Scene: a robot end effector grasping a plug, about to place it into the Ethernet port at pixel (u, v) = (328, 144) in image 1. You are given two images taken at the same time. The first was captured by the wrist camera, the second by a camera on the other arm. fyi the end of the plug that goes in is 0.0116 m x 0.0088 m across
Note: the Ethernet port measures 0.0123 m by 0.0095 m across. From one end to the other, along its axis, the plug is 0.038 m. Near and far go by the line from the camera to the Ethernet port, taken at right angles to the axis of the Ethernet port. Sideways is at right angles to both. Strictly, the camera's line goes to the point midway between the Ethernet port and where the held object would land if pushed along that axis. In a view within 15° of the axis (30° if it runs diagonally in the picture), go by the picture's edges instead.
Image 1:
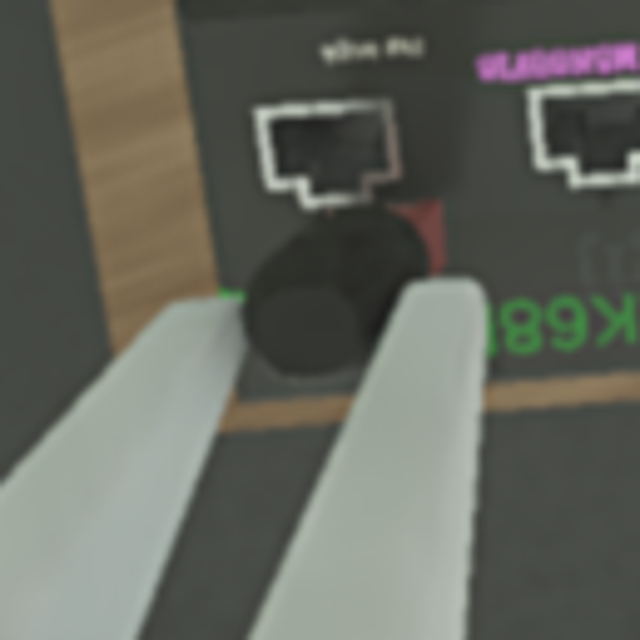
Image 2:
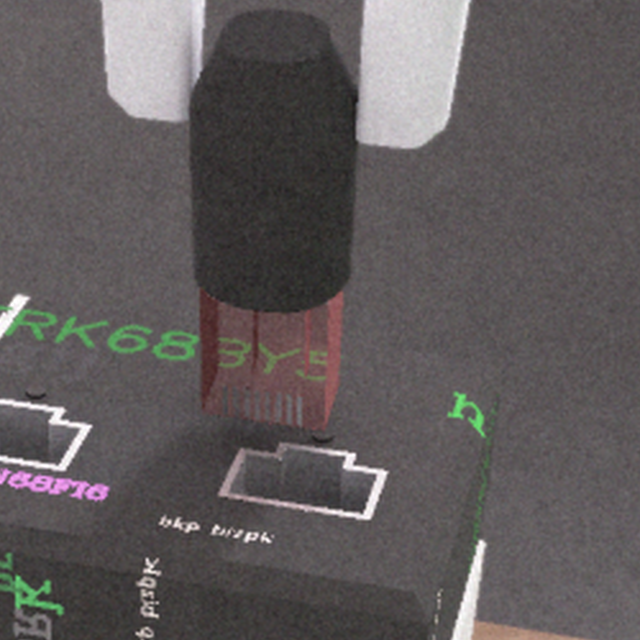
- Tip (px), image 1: (387, 235)
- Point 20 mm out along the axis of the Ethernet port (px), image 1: (288, 223)
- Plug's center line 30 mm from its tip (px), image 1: (327, 308)
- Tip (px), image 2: (270, 401)
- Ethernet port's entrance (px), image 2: (303, 483)
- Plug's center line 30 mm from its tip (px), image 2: (274, 124)
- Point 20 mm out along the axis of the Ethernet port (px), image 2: (319, 280)
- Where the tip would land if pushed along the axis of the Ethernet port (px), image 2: (269, 424)
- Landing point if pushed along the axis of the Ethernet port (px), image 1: (391, 225)
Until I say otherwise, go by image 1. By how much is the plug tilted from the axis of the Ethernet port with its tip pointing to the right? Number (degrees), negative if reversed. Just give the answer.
6
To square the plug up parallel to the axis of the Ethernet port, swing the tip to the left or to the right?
Left
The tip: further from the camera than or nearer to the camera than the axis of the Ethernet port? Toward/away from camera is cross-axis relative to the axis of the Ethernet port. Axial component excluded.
Further
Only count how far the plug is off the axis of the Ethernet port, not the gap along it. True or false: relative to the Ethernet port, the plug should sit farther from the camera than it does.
False
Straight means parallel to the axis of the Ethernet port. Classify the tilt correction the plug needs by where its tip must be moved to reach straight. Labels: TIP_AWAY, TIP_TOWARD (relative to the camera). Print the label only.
TIP_TOWARD
